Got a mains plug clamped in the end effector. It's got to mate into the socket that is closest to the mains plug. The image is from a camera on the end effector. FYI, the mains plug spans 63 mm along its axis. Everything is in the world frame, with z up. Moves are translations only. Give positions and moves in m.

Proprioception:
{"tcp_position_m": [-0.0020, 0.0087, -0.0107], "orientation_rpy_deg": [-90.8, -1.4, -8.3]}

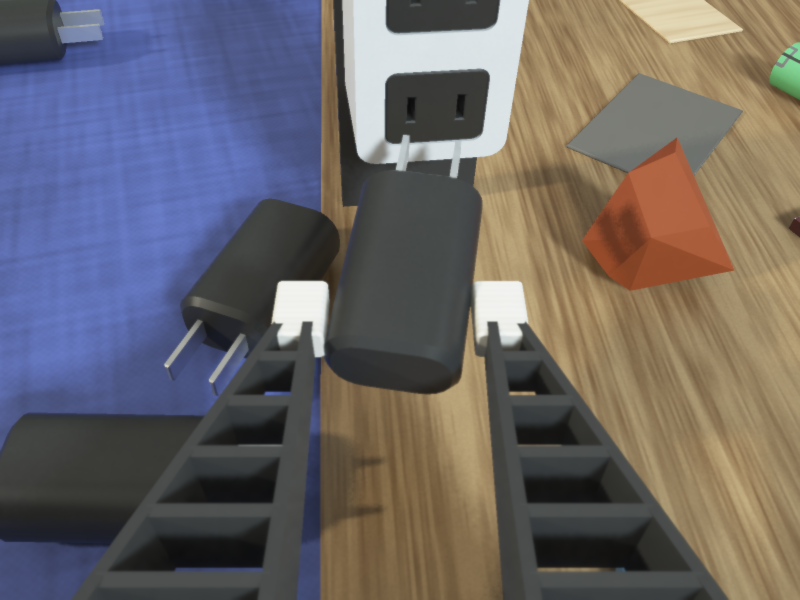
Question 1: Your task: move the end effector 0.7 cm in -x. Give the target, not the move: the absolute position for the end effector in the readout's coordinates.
[-0.0090, 0.0087, -0.0107]
